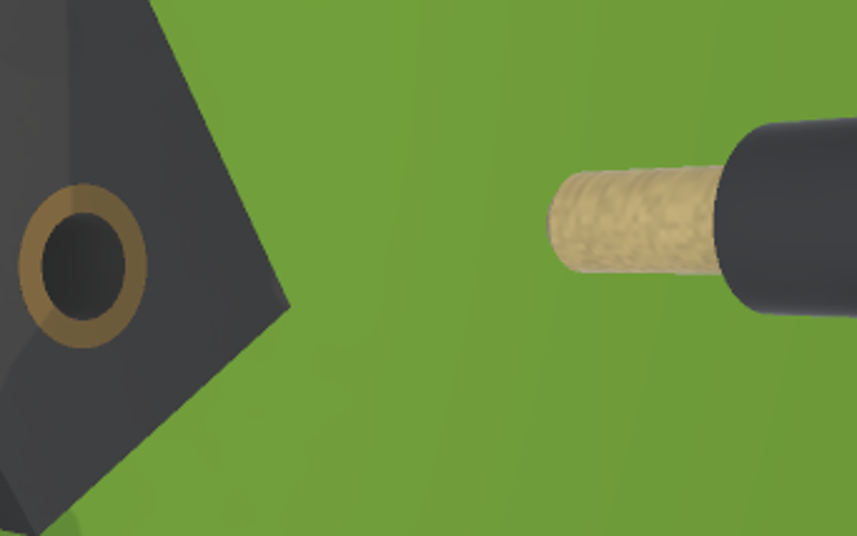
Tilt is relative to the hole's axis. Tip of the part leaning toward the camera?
No

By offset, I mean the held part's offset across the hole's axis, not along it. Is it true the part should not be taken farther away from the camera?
Yes

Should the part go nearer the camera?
Yes

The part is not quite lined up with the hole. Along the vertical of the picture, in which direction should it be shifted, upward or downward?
Downward

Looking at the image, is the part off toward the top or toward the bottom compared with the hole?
It's off toward the top of the image.

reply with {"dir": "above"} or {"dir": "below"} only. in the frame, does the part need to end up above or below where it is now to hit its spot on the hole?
{"dir": "below"}
